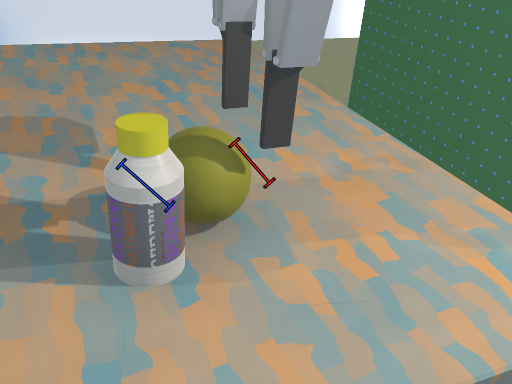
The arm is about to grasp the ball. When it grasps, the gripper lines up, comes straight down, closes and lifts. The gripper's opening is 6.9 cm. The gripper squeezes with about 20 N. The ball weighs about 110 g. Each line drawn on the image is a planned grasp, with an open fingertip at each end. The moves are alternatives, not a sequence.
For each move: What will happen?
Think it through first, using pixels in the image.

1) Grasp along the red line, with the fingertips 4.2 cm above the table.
Open fingertips: (234, 142) and (269, 182)
Way in: clear.
The fingers overlap it by 1.6 cm from their tips.
They meet a corner or a slope.
That's too steep for friction to hold.
Answer: It slips out as the fingers close.

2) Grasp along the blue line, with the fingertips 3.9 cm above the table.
Open fingertips: (121, 163) and (169, 206)
Way in: a finger hits the bottle at (156, 124).
Answer: A finger hits the bottle on the way in.
